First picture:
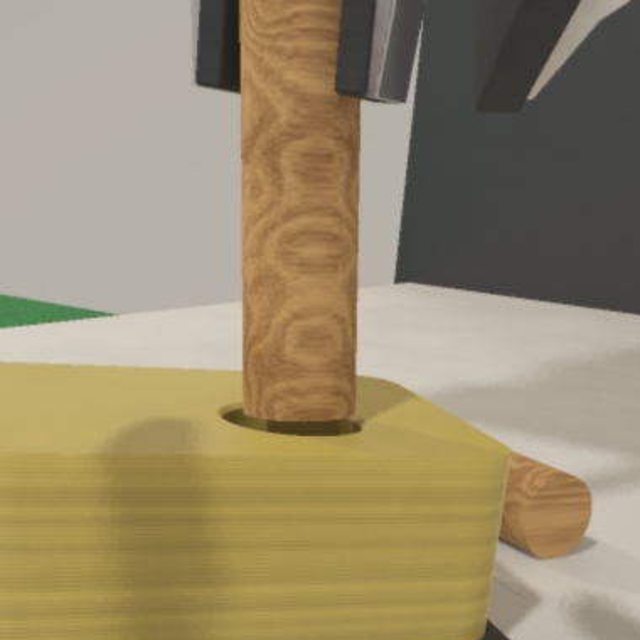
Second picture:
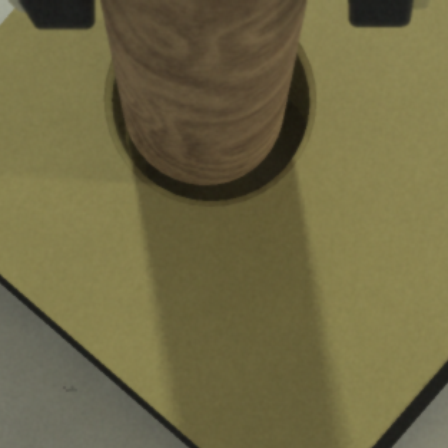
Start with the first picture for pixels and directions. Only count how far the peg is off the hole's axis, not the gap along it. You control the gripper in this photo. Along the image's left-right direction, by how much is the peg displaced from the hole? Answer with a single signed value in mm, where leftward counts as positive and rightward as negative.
-1.0 mm

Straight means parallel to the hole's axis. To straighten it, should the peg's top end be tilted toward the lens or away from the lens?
Toward the lens, 3 degrees.

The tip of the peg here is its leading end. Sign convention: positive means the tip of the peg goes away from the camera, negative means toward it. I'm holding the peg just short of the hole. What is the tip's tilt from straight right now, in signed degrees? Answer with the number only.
-3

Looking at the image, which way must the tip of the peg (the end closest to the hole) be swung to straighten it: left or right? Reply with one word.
left

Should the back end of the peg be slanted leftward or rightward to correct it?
It should be slanted rightward.

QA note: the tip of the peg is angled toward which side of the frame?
Right
